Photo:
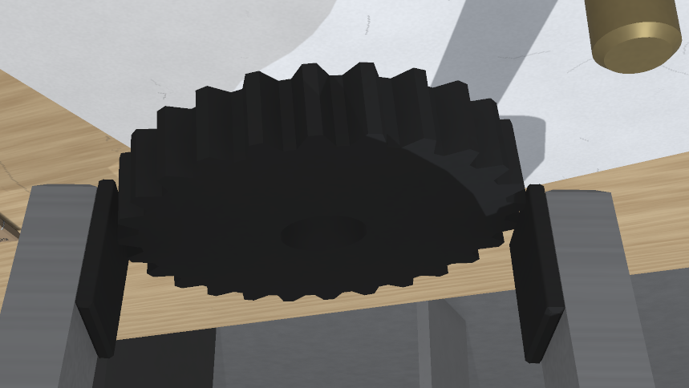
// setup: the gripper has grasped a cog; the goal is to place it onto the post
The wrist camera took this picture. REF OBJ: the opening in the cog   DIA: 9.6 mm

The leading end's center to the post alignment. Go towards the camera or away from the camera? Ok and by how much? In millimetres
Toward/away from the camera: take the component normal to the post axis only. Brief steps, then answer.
Leading end at [318, 172], post at [637, 56]
Gap along the axis ≈ 10.1 mm
Pushed straight on, it lands at [319, 95]
Its miss has a component of 10.2 px away from the camera
Scale that way ≈ 4.74 px/mm
Offset = 10.2 / 4.74 = 2.2 mm
=> 2.2 mm towards
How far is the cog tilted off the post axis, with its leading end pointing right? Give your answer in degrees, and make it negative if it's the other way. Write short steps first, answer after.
Leading end at [318, 172]
10 mm back along its center line: [325, 254]
If it were straight, that would be at [317, 255]
The difference has a component of 8.1 px right
At about 9.11 px/mm, that's 8.1 / 9.11 = 0.9 mm
Its rear end leans asin(0.9 / 10) = 5° that way, so its leading end points left
=> -5
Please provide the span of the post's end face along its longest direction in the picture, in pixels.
70
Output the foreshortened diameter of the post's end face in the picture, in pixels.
35
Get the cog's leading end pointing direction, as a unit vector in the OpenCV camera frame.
[-0.08, -0.90, 0.44]
